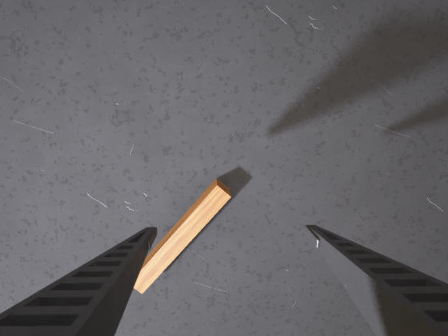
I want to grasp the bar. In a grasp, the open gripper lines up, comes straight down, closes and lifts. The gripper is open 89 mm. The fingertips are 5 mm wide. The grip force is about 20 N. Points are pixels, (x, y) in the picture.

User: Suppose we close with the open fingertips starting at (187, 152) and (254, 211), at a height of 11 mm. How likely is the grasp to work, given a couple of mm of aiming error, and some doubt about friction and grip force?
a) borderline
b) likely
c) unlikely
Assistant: a
